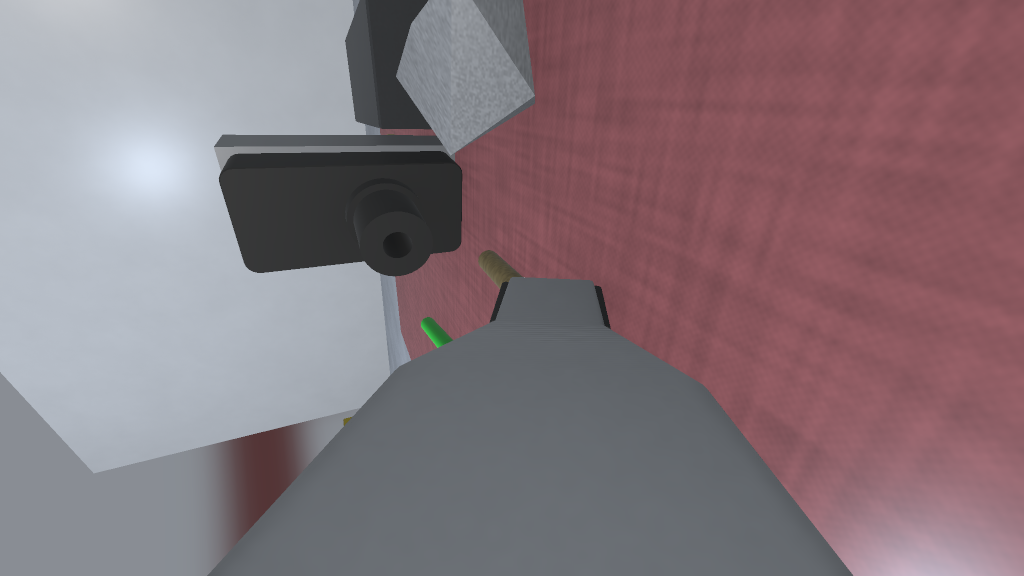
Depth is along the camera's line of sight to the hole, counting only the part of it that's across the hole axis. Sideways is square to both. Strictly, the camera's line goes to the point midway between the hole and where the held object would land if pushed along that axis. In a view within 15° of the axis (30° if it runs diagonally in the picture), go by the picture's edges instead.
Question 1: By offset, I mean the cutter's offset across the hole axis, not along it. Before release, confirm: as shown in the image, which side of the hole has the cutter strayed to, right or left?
Right
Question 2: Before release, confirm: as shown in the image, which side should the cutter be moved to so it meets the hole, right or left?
Left
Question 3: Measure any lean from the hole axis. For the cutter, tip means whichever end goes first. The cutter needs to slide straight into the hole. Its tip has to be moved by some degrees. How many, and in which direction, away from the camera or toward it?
12.5 degrees, toward the camera.
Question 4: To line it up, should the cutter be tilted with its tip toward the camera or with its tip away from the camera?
Tilt it 12.5° with its tip toward the camera.
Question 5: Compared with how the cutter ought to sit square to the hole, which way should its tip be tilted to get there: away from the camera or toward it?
Toward it
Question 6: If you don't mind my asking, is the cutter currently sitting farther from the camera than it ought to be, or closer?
farther
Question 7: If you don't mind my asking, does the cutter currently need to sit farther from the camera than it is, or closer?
closer
